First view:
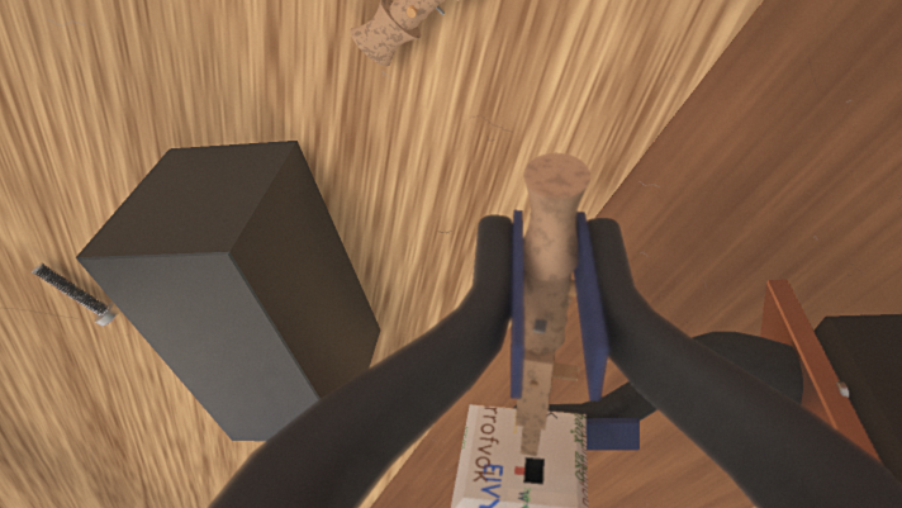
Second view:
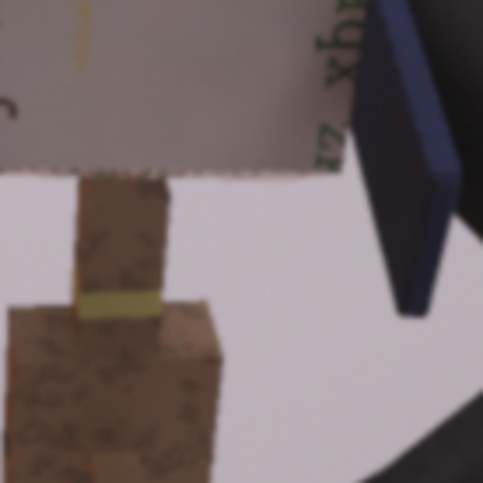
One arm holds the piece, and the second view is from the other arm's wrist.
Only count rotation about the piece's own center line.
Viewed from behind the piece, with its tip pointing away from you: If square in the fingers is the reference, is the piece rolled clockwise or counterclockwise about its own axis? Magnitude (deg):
9° clockwise
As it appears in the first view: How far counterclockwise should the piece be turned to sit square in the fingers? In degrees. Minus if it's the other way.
+9
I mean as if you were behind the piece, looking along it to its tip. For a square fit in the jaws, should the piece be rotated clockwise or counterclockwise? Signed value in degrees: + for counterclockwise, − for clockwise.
+9
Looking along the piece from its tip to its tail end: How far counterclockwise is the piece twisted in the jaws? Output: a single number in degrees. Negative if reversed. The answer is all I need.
+9
